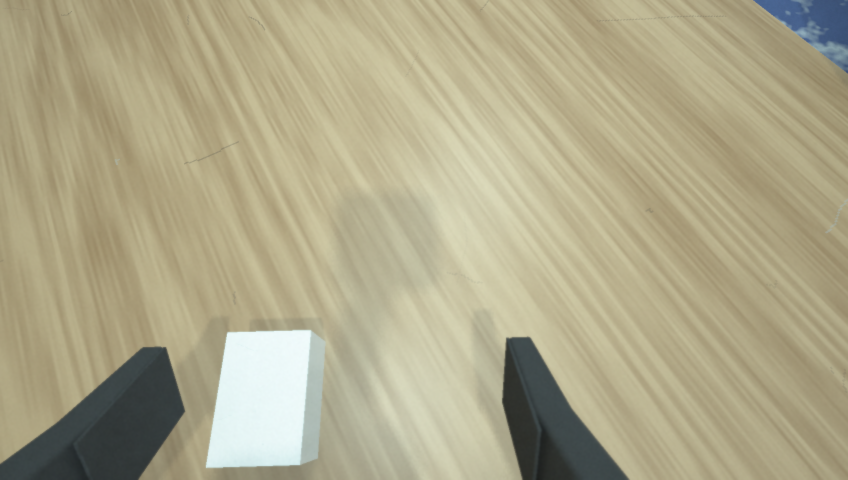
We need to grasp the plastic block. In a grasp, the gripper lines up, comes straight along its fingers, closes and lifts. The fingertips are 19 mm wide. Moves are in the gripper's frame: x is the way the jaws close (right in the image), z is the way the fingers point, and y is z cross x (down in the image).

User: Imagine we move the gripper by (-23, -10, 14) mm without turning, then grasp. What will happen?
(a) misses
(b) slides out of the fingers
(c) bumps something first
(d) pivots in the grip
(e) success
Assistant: a

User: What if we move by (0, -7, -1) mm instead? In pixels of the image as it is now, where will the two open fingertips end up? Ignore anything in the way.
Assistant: (165, 358) and (506, 349)

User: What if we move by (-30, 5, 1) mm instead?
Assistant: (60, 394) and (380, 385)
